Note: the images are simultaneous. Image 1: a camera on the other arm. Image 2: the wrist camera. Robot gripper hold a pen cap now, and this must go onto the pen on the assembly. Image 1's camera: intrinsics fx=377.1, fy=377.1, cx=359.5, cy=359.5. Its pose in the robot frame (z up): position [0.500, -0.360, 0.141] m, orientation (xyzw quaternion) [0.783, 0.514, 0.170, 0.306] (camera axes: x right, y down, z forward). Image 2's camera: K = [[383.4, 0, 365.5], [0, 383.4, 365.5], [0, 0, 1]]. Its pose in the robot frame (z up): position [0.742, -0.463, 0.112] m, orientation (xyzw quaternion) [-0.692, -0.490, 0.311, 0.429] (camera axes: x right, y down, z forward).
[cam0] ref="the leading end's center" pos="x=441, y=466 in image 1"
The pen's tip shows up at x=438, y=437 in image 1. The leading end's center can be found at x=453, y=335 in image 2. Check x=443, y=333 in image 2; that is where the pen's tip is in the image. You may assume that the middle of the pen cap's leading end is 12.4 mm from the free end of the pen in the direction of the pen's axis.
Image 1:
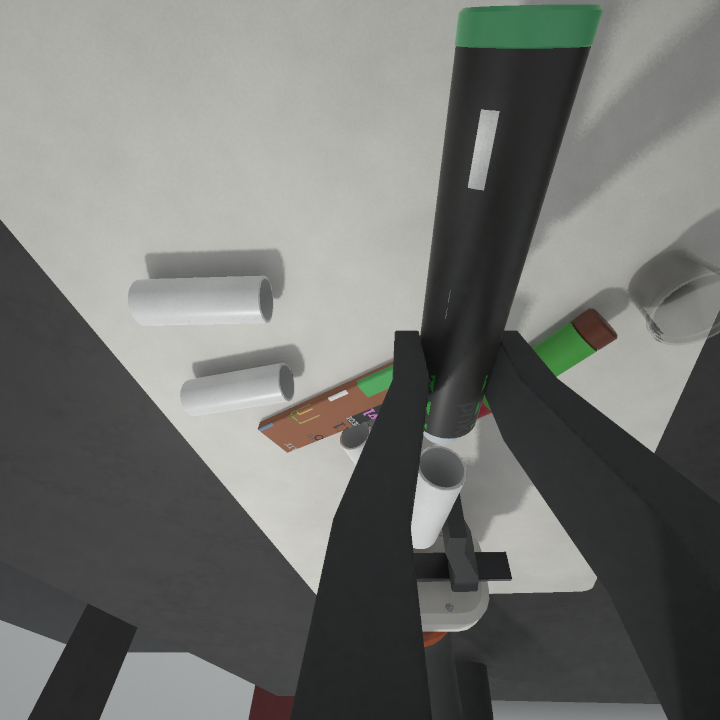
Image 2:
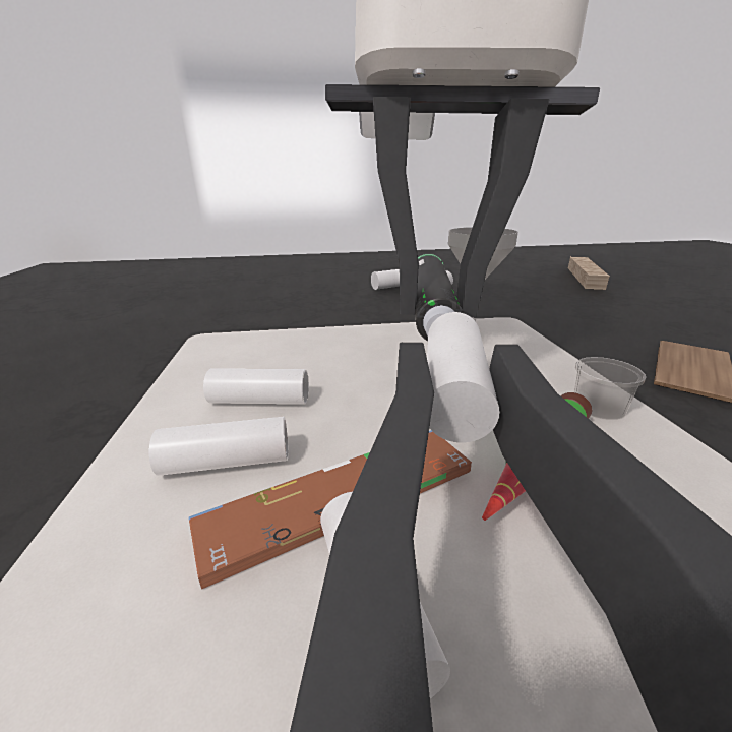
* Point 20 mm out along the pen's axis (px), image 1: x=431, y=468
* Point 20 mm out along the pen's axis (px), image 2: x=448, y=353
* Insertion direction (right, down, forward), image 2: [0.09, -0.45, 0.89]
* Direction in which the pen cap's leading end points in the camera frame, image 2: [0.16, -0.45, 0.88]
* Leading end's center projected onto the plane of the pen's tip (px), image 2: x=450, y=324
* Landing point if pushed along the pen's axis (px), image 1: x=446, y=447
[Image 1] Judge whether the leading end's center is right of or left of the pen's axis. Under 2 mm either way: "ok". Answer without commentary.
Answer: Right
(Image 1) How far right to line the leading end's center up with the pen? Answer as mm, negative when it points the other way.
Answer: -4
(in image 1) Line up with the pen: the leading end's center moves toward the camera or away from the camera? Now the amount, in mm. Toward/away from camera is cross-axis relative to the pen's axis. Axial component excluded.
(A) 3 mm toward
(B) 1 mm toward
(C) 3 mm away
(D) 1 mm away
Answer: C
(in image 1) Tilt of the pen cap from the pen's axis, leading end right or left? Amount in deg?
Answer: 4° right
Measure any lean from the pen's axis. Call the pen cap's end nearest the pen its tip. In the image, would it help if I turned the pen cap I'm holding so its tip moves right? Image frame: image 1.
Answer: No
